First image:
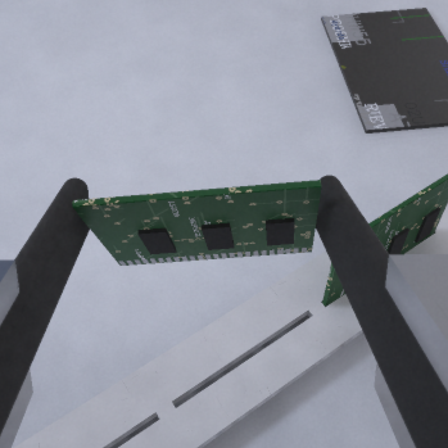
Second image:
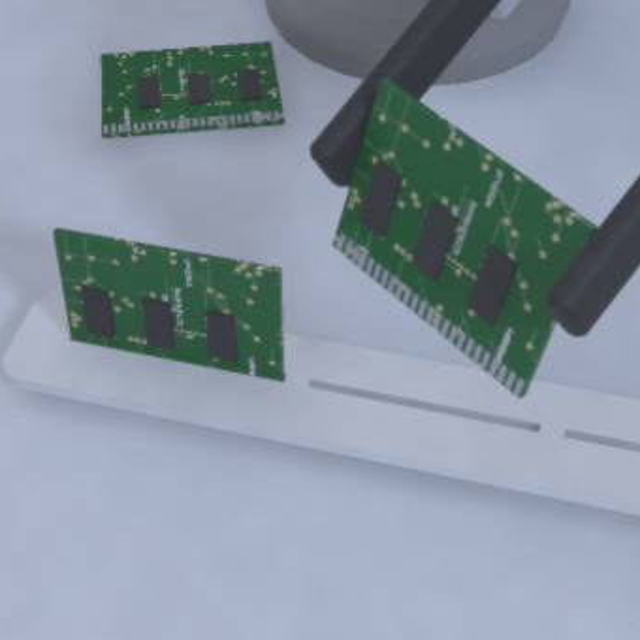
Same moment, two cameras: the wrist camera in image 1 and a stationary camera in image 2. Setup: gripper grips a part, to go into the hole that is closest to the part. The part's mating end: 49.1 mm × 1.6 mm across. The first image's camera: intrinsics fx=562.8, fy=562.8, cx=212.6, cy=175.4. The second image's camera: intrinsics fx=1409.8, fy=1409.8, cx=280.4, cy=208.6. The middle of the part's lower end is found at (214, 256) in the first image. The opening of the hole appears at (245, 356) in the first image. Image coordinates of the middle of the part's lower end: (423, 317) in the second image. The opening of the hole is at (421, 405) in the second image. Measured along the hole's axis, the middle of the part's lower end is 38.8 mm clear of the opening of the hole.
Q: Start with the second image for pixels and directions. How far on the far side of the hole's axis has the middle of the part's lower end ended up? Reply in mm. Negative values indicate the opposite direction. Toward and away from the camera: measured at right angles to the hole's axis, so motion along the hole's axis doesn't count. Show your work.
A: The second image: leading end at (423, 317), hole at (421, 405)
The first image: leading end at (214, 256), hole at (245, 356)
Let g be the gap along the axis, d the offset away from the second image's camera, and s the offset to the right in the second image
s ≈ -0.8 mm
In the second image it looks 16.1 mm out along the axis: 0.66 g + 0.75 d = 16.1
In the first image it looks 24.0 mm out along the axis: 0.4 g - 0.64 d - 0.66 s = 24.0
Solving: g = 38.6 mm, d = -12.5 mm
Answer: -12.5
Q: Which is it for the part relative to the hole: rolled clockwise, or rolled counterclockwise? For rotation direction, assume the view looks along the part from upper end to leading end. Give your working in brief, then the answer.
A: Across its leading end, its midline runs from (336, 246) to (520, 396)
Matched to the hole, that would run from (302, 276) to (547, 360)
So it's rolled about 32° clockwise
Answer: clockwise
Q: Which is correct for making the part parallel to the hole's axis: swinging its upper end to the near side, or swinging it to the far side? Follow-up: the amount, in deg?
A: 8° to the near side
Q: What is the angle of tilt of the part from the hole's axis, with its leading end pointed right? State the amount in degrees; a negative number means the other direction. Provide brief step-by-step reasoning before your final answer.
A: Leading end at (423, 317)
30 mm back along its center line: (470, 187)
If it were straight, that would be at (431, 195)
The difference has a component of 38.7 px right
At about 5.8 px/mm, that's 38.7 / 5.8 = 6.7 mm
Its upper end leans asin(6.7 / 30) = 13° that way, so its leading end points left
Answer: -13
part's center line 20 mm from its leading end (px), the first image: (205, 227)
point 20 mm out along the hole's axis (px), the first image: (246, 325)
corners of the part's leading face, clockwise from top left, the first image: (122, 260), (309, 246), (309, 252), (122, 266)
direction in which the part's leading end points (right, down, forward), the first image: [0.11, 0.45, 0.89]
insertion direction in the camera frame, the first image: [0.03, 0.66, 0.75]
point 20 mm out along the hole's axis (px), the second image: (426, 339)
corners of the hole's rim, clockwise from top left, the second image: (309, 379), (540, 424), (539, 432), (306, 386)
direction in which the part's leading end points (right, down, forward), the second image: [-0.22, 0.80, 0.56]
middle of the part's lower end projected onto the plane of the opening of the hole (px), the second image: (415, 451)
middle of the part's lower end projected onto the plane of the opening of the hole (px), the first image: (218, 325)
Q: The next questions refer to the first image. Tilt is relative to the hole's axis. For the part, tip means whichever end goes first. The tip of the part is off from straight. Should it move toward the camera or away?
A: toward
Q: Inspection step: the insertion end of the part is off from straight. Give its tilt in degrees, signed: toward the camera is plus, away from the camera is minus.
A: -14°
